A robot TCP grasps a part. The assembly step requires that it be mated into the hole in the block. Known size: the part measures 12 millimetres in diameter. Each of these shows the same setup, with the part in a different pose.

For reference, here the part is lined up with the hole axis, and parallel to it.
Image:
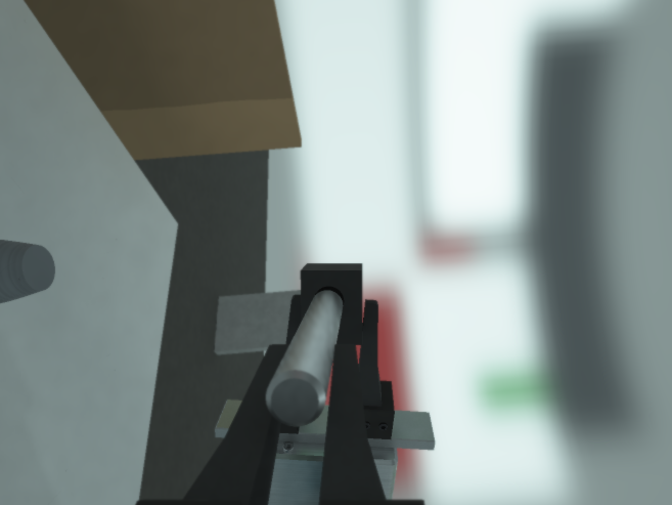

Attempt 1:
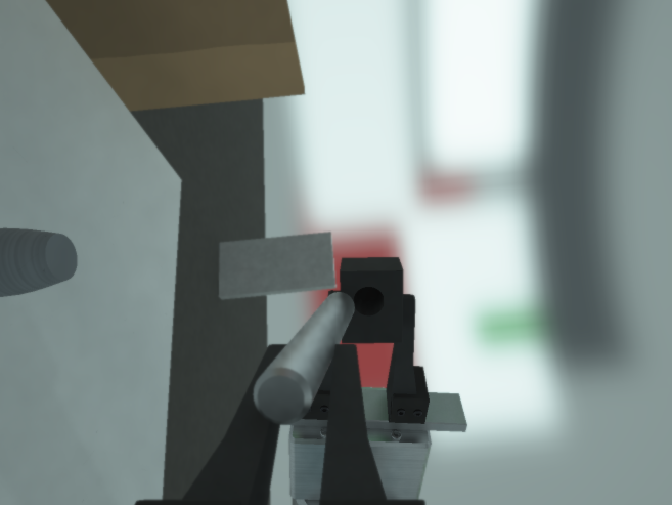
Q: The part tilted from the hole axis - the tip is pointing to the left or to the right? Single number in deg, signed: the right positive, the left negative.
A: 6
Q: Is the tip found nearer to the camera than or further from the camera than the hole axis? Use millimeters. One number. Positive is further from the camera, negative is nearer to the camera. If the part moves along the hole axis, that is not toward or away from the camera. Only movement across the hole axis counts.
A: 1

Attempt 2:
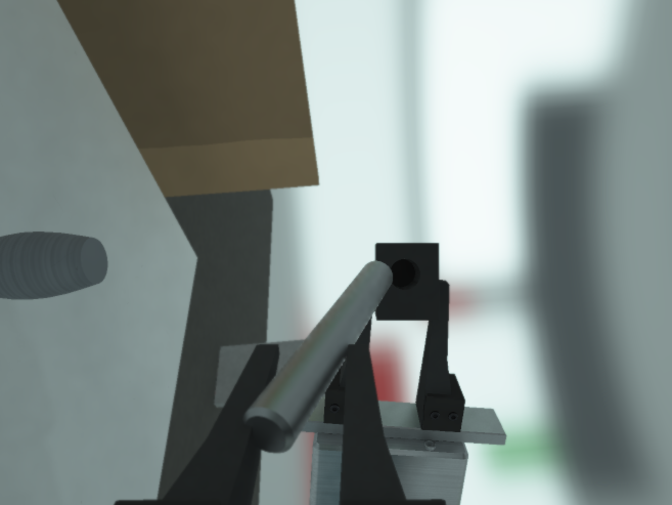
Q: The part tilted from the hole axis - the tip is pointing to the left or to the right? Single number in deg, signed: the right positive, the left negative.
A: 18
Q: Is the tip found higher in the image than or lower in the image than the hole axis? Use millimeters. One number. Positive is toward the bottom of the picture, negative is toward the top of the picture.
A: 0

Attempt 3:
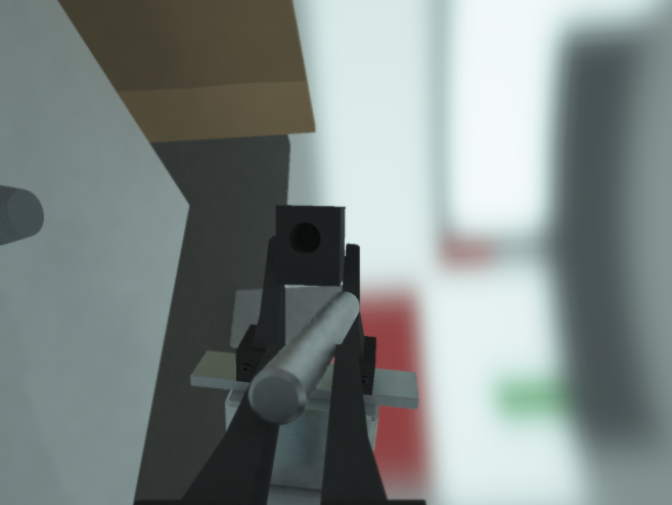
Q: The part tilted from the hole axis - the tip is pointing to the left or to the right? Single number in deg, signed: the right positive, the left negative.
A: 5
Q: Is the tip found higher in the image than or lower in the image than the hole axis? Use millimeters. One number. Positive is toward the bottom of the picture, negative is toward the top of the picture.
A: 26

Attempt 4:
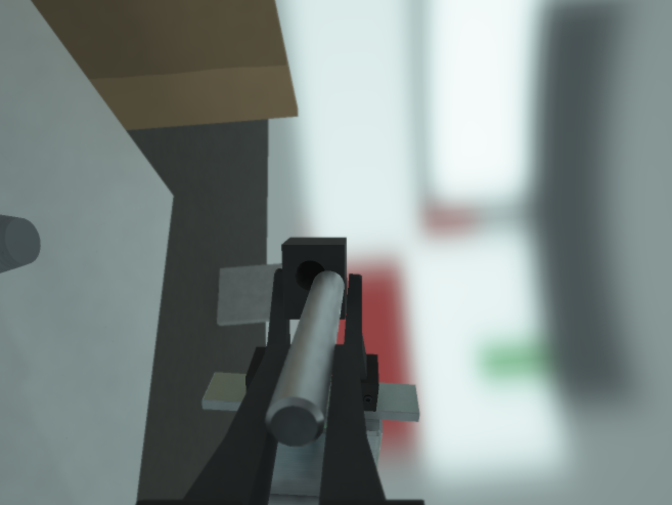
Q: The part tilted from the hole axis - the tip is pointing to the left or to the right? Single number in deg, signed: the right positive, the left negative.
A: 0
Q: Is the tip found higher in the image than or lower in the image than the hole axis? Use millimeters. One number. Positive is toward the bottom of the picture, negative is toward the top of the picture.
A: 2

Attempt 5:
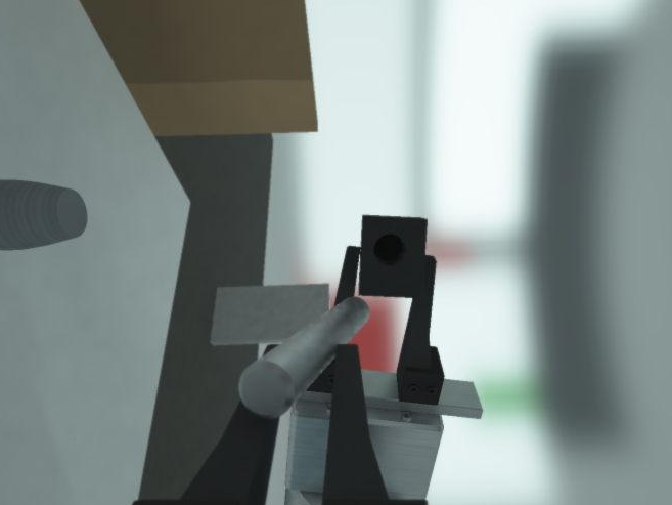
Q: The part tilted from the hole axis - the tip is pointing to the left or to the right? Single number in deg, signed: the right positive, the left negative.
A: 12
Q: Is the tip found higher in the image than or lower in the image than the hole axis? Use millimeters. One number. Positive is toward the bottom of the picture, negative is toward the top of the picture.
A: 23

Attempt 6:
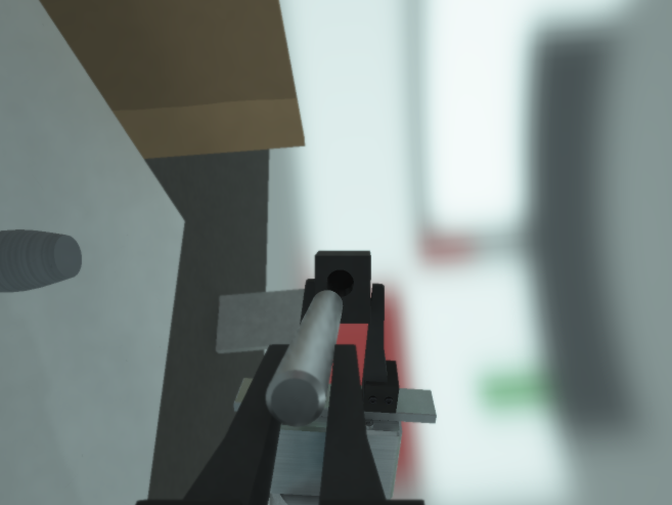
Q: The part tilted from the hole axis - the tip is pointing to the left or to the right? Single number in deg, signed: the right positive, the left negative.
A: 0
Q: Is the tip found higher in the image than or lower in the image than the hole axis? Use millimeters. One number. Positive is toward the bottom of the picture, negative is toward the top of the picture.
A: 4

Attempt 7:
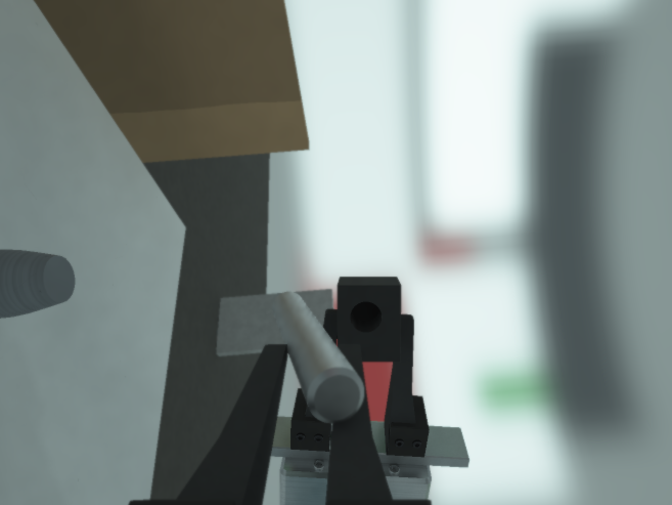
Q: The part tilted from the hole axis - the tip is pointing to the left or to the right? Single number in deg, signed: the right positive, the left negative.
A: -16
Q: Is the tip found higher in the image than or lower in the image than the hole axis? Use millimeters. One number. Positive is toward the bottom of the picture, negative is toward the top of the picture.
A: -5
